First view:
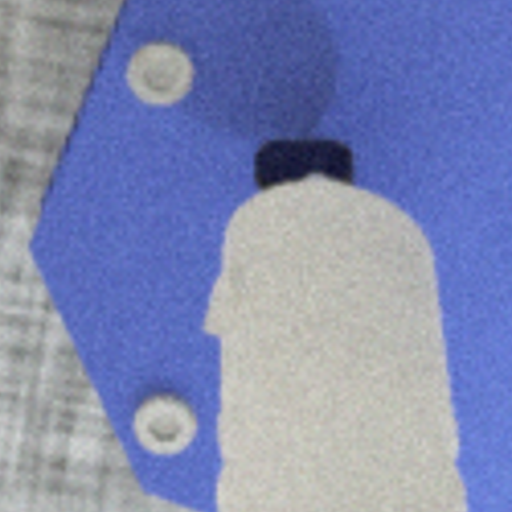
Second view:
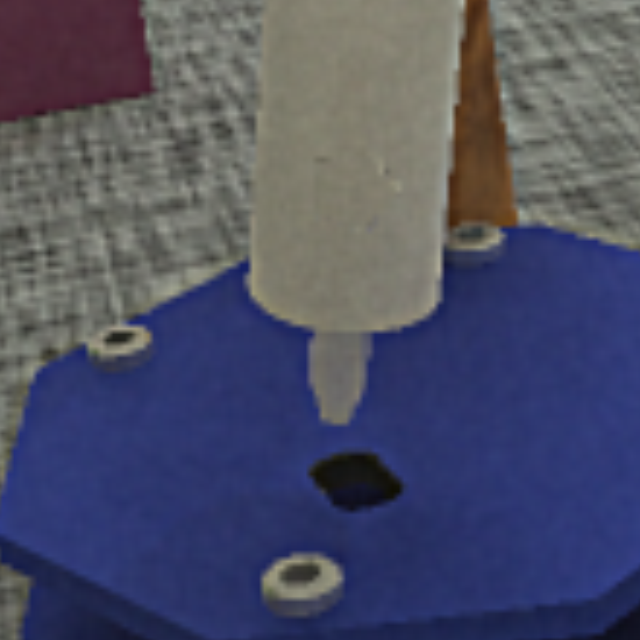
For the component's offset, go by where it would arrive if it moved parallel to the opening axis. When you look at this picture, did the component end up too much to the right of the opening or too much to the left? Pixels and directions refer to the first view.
right

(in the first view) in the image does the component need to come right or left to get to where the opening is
left

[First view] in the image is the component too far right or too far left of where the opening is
too far right

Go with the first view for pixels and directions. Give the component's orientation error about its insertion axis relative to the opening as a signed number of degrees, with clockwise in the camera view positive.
22.0°

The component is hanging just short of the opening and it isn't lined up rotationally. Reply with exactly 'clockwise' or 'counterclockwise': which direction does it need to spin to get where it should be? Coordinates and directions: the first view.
counterclockwise

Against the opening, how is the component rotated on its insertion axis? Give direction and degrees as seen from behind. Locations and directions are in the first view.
Clockwise 22.0°

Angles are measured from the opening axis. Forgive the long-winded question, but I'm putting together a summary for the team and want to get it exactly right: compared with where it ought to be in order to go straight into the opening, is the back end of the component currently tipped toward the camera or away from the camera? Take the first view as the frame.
Away

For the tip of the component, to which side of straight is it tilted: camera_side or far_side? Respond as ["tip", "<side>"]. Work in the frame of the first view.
["tip", "camera_side"]

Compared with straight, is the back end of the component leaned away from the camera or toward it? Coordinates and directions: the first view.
Away from the camera
